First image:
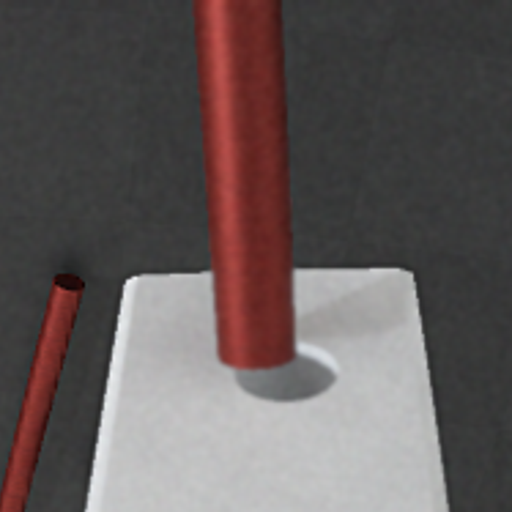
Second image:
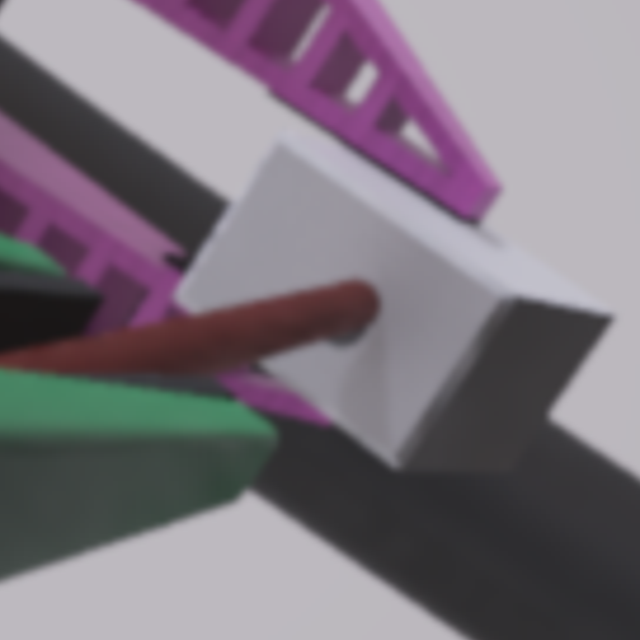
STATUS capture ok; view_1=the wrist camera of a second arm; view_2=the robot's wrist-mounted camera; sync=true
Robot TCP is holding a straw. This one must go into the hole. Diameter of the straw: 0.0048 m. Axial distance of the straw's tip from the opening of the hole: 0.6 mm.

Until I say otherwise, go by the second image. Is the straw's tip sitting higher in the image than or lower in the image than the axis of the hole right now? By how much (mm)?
higher, 1.2 mm

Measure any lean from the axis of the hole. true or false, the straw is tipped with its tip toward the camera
false

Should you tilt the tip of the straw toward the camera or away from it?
toward

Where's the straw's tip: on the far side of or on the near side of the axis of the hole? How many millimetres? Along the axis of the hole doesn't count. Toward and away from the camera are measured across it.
near side, 1.6 mm

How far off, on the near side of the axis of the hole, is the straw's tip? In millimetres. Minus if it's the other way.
1.6

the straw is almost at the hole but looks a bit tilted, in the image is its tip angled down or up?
its tip is angled up.
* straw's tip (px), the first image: (256, 355)
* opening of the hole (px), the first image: (286, 371)
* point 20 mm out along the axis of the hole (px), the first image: (271, 65)
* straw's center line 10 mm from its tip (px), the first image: (248, 198)
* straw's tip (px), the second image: (355, 304)
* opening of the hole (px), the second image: (340, 314)
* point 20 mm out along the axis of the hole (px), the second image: (249, 300)
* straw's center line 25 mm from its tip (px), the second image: (292, 321)
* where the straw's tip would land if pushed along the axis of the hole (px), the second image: (358, 304)
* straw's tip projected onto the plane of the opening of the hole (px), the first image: (257, 363)
